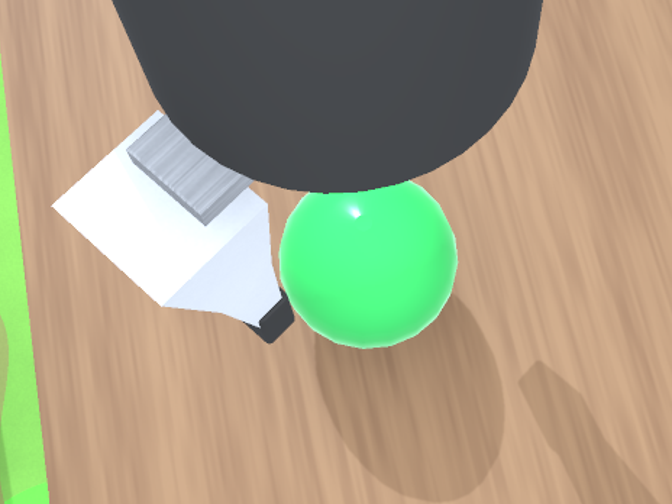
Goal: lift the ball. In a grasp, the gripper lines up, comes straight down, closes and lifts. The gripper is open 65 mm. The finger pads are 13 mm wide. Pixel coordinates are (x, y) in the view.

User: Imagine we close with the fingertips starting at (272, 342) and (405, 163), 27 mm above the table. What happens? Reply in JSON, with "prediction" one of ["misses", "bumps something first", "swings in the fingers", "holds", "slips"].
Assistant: {"prediction": "holds"}
